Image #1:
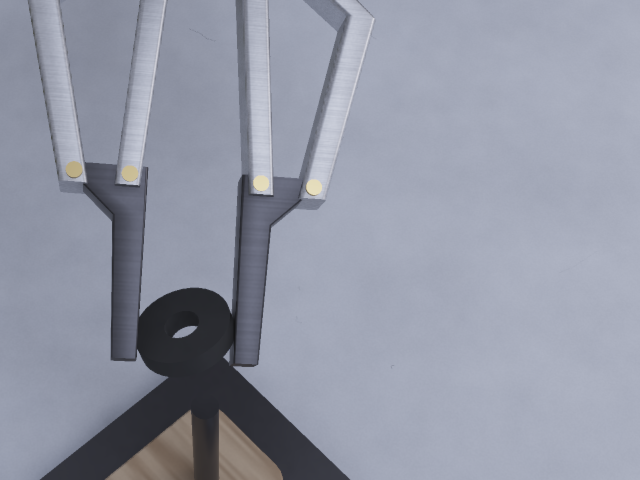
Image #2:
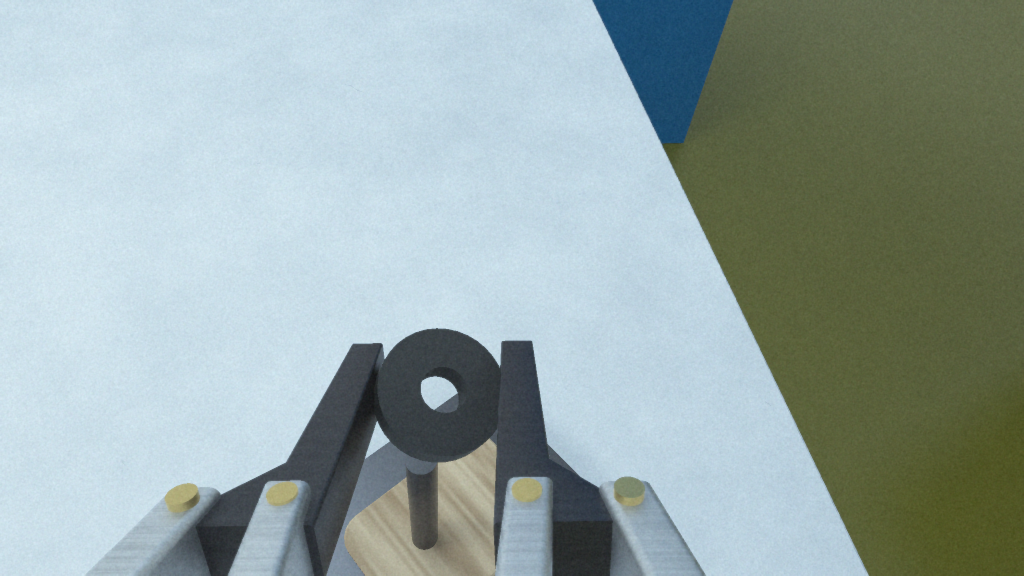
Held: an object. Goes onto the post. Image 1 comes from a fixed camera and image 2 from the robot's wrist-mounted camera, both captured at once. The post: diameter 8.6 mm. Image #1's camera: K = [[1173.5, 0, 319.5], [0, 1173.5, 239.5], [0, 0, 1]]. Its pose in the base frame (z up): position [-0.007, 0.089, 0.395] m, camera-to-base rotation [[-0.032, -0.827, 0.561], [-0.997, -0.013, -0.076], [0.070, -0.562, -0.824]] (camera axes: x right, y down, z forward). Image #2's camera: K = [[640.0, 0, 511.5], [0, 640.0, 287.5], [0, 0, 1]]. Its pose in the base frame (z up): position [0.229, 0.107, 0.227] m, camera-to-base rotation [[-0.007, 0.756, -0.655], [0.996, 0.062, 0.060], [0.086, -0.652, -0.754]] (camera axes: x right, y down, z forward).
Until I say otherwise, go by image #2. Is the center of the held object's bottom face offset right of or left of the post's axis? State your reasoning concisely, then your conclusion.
Bottom at [436, 398], post at [421, 459]
Gap along the axis ≈ 36.2 mm
Pushed straight on, it lands at [437, 471]
Its miss has a component of 15.4 px right
Scale that way ≈ 3.86 px/mm
Offset = 15.4 / 3.86 = 4.0 mm
So: right

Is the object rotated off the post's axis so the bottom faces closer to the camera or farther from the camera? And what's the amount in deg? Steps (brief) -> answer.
Bottom at [436, 398]
10 mm back along its center line: [448, 384]
If it were straight, that would be at [436, 373]
The difference has a component of 10.1 px closer to the camera
At about 4.14 px/mm, that's 10.1 / 4.14 = 2.4 mm
Its upper end leans asin(2.4 / 10) = 14° that way, so its bottom points farther from the camera
So: farther, 14 degrees

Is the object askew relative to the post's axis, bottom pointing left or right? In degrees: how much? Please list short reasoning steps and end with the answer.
Bottom at [436, 398]
10 mm back along its center line: [448, 384]
If it were straight, that would be at [436, 373]
The difference has a component of 11.5 px right
At about 4.9 px/mm, that's 11.5 / 4.9 = 2.3 mm
Its upper end leans asin(2.3 / 10) = 13° that way, so its bottom points left
So: left, 13 degrees

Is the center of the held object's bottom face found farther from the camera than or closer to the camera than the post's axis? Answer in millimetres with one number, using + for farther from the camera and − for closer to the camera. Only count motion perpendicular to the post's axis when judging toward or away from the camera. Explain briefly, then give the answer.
Image #2: bottom at [436, 398], post at [421, 459]
Image #1: bottom at [188, 339], post at [205, 406]
Let g be the gap along the axis, d the offset away from image #2's camera, and s the offset to the right in image #2
s ≈ 4.0 mm
In image #2 it looks 12.5 mm out along the axis: 0.44 g + 0.9 d - 0.02 s = 12.5
In image #1 it looks 18.8 mm out along the axis: 0.44 g - 0.9 d - 0.06 s = 18.8
Solving: g = 35.9 mm, d = -3.6 mm
So: -3.6
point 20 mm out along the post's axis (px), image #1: [204, 376]
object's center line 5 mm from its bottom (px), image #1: [183, 327]
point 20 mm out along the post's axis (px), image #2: [419, 421]
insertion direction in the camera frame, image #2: [-0.09, 0.65, 0.75]
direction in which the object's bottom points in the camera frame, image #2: [-0.34, 0.44, 0.83]
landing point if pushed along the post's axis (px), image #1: [190, 397]

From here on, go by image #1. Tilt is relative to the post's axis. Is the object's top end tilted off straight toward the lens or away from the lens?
Away from the lens, 14 degrees.

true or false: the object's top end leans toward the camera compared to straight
false
